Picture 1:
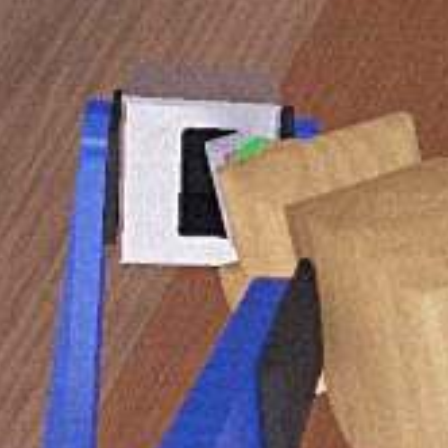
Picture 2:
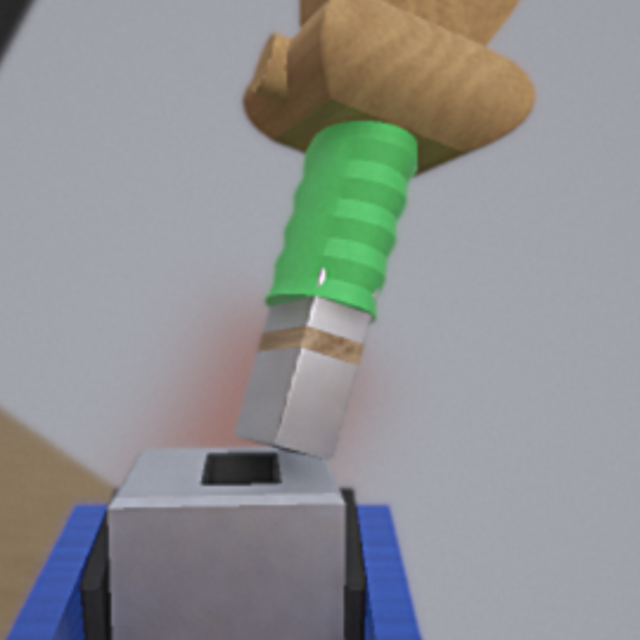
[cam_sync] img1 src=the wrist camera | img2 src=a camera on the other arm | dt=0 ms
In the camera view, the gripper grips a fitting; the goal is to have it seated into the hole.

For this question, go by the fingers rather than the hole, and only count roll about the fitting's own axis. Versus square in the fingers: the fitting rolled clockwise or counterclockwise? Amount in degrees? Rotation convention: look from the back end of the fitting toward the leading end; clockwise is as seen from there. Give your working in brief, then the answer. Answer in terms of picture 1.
Across its leading end, its midline runs from (216, 193) to (257, 180)
Square in the fingers, that would run from (216, 189) to (258, 184)
So it's rolled about 12° counterclockwise
Answer: 12° counterclockwise
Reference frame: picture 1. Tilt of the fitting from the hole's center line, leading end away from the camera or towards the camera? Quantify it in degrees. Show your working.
Leading end at (237, 187)
50 mm back along its center line: (368, 275)
If it were straight, that would be at (240, 360)
The difference has a component of 69.5 px towards the camera
At about 7.66 px/mm, that's 69.5 / 7.66 = 9.1 mm
Its back end leans asin(9.1 / 50) = 10° that way, so its leading end points away from the camera
Answer: 10° away
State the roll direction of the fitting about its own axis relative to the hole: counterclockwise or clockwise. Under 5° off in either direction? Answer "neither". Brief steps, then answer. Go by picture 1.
Across its leading end, its midline runs from (216, 193) to (257, 180)
Matched to the hole, that would run from (216, 188) to (258, 186)
So it's rolled about 15° counterclockwise
Answer: Counterclockwise
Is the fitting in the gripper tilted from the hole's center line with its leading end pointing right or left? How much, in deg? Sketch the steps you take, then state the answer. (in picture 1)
Leading end at (237, 187)
50 mm back along its center line: (368, 275)
If it were straight, that would be at (240, 360)
The difference has a component of 127.2 px right
At about 8.77 px/mm, that's 127.2 / 8.77 = 14.5 mm
Its back end leans asin(14.5 / 50) = 17° that way, so its leading end points left
Answer: 17° left
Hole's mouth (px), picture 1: (208, 183)
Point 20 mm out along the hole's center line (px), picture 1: (205, 240)
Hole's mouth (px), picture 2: (241, 467)
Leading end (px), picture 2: (280, 447)
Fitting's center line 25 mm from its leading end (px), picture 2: (338, 236)
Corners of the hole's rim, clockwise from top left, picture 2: (211, 453), (272, 452), (276, 483), (205, 485)
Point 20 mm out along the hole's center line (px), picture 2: (238, 287)
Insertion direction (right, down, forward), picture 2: [0.01, 0.99, 0.13]
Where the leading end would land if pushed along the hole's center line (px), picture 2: (280, 465)
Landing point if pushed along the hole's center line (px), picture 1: (237, 181)
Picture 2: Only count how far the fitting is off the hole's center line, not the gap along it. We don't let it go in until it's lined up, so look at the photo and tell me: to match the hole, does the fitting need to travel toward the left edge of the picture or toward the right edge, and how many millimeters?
Toward the left edge, 4.4 mm
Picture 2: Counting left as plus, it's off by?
-4.4 mm
